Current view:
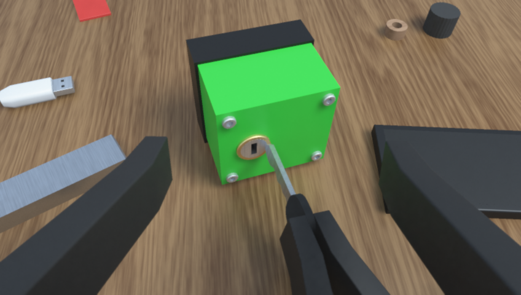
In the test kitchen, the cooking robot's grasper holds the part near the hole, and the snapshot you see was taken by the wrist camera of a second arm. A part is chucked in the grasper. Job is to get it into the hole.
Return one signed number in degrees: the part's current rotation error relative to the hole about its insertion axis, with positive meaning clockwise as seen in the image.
9
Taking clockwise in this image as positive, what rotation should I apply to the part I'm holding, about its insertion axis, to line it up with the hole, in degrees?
-9°
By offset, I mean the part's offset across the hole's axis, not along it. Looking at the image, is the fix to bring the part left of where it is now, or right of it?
The fix is to bring it left.
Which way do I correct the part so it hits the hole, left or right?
left
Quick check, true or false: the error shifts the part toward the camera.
False
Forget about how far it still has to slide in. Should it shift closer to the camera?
Yes
